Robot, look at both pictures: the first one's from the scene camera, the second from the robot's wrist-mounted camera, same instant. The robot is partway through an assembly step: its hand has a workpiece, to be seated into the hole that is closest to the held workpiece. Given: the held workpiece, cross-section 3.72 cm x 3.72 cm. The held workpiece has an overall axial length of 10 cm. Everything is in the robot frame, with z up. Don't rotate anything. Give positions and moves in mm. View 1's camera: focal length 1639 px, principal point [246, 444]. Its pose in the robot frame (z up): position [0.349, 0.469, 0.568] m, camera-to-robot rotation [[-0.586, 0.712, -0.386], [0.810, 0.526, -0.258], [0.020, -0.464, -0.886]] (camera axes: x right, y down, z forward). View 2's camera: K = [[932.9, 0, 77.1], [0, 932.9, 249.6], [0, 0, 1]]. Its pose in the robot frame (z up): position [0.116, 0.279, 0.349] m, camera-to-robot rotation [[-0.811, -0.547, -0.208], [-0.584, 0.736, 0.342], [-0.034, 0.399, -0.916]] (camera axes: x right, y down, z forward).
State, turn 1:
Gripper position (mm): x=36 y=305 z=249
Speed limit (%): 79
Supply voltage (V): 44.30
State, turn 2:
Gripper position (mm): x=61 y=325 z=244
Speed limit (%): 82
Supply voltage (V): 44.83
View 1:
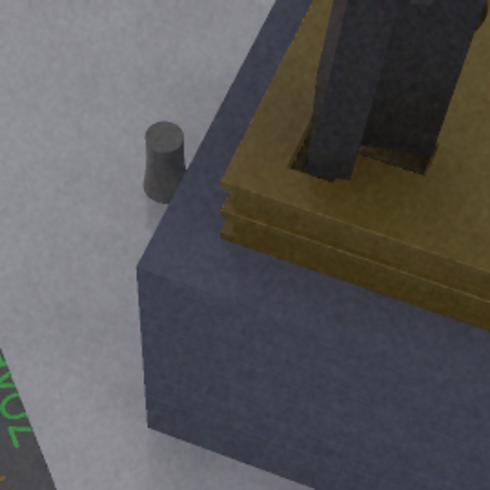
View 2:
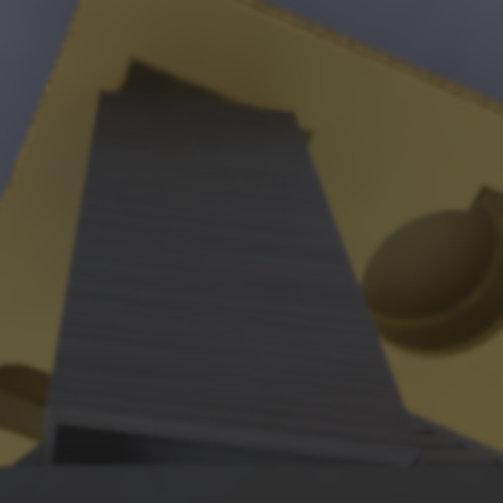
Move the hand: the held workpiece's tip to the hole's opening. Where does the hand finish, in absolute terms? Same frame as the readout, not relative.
x=61 y=325 z=242

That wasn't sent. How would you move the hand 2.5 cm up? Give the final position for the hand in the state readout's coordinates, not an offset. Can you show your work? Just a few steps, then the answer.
Now at x=61 y=325 z=244
Move by x=0 y=0 z=25
x: 61 + 0 = 61
y: 325 + 0 = 325
z: 244 + 25 = 269
Final answer: x=61 y=325 z=269

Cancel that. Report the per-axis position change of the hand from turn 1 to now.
x=25 y=20 z=-5
